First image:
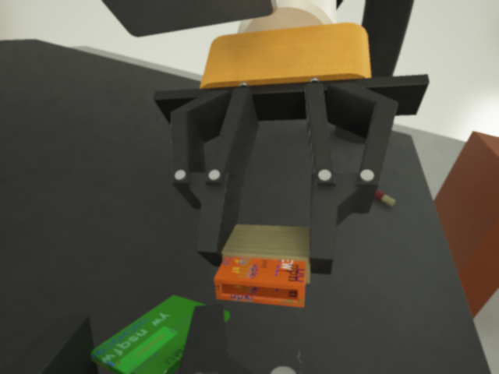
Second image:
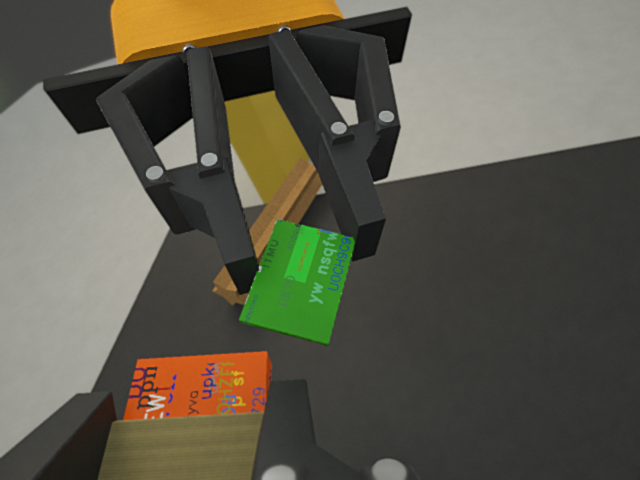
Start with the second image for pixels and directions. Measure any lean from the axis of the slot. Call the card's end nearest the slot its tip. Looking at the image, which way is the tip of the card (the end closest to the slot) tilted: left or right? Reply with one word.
left

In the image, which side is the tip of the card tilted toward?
Left

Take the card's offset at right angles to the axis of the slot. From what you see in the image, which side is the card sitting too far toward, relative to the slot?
The right

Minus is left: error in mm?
18.3 mm

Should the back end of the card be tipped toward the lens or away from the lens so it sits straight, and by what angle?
Away from the lens, 13°

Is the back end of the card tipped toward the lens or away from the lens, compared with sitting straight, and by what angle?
Toward the lens, 13°
